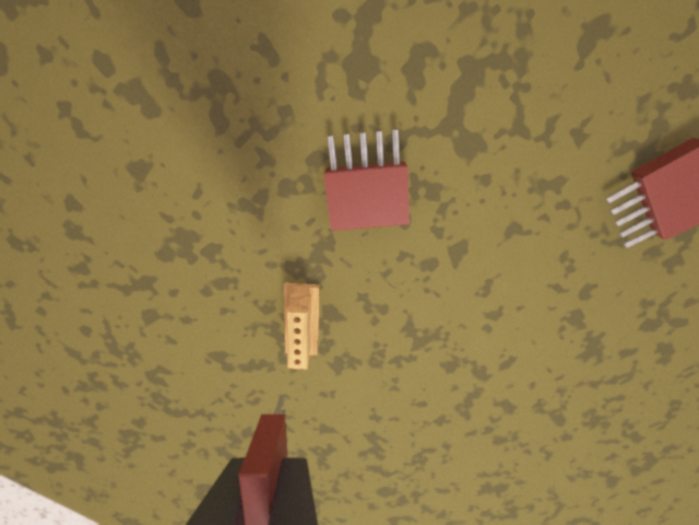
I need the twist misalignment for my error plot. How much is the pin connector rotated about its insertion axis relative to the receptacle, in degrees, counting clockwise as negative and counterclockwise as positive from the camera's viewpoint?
4°
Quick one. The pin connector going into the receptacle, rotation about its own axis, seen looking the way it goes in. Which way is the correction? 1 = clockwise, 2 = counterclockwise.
1
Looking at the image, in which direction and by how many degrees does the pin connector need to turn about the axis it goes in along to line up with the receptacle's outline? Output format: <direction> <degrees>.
clockwise 4
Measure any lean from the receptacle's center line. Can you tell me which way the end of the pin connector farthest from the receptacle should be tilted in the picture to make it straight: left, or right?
Right
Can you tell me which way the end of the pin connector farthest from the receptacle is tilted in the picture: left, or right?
Left
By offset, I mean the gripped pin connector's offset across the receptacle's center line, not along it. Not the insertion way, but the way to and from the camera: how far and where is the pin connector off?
4.3 mm too far from the camera
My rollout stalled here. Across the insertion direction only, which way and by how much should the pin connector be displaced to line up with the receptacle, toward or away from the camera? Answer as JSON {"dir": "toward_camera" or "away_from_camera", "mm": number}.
{"dir": "toward_camera", "mm": 4.3}
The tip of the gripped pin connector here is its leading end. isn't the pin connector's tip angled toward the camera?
no
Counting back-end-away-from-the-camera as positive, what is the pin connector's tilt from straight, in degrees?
-10 degrees
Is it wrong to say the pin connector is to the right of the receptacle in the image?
No
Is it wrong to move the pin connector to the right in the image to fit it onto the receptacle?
Yes
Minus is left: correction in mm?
-1.1 mm
